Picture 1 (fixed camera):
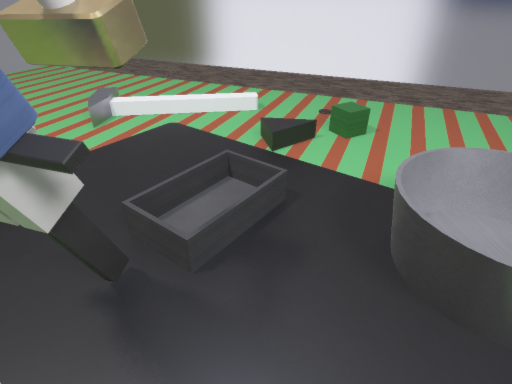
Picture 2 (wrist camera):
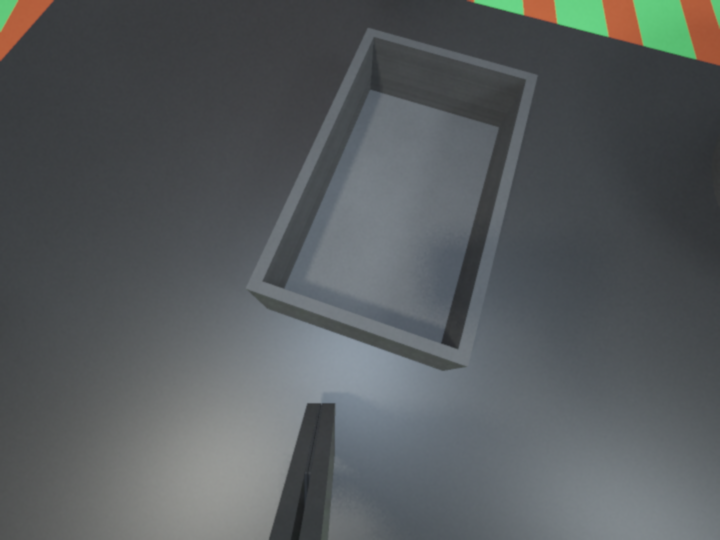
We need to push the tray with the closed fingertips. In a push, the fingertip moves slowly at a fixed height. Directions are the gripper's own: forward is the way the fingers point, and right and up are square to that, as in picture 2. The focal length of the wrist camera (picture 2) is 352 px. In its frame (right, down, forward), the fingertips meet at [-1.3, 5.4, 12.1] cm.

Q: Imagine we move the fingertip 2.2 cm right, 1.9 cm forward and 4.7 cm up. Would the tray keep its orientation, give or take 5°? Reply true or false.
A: true

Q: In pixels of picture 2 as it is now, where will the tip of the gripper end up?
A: [381, 286]

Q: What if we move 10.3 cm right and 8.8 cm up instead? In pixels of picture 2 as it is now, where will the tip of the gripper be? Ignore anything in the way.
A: [629, 171]

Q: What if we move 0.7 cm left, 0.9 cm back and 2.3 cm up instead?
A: [297, 371]
